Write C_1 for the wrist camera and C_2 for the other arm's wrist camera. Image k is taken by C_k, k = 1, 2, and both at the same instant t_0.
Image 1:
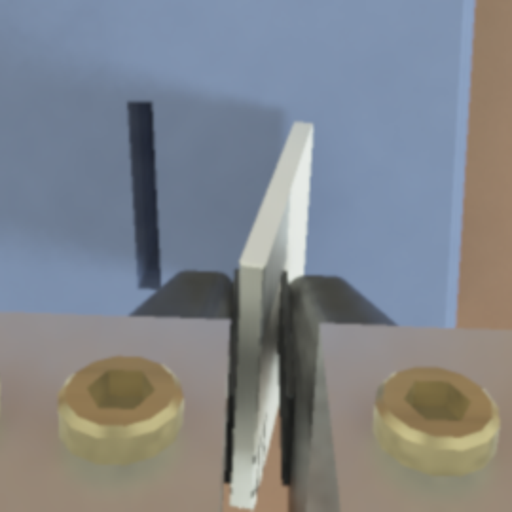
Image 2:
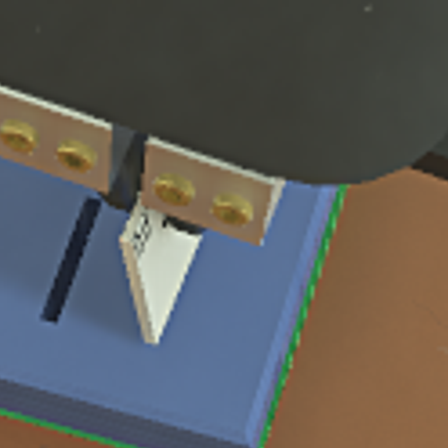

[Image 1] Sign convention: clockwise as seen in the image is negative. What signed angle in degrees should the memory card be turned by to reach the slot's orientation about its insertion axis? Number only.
3

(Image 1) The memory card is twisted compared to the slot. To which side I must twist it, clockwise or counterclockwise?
Counterclockwise

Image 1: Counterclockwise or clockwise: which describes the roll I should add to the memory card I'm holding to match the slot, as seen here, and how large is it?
Counterclockwise, 3°.

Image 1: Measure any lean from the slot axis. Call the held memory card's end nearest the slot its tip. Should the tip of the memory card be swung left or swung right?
It should be swung left.

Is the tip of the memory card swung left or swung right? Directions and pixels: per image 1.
It's swung right.

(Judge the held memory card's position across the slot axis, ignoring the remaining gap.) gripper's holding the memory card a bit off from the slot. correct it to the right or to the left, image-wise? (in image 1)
to the left
